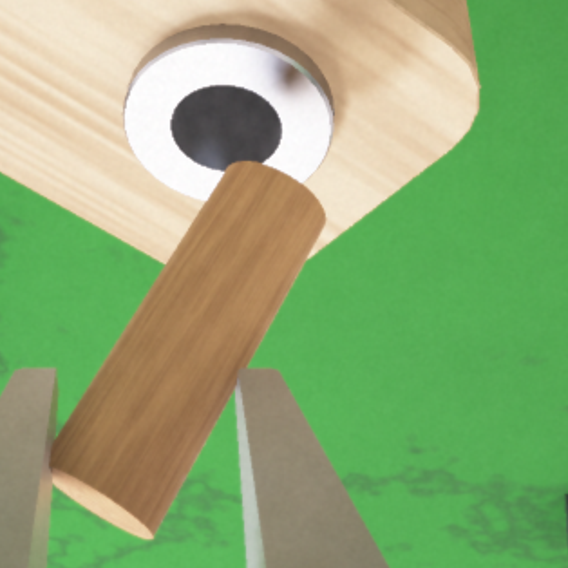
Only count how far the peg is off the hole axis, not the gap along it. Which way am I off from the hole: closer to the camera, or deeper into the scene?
Closer to the camera.
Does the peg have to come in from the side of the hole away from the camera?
No
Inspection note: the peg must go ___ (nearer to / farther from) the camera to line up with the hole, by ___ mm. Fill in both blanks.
Farther from, 0.9 mm
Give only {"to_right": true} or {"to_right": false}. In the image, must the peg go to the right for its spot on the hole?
{"to_right": false}
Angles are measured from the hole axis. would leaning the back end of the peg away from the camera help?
no
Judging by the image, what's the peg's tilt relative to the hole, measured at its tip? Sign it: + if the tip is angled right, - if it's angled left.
21°
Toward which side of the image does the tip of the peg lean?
Right
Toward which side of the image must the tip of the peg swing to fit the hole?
Left
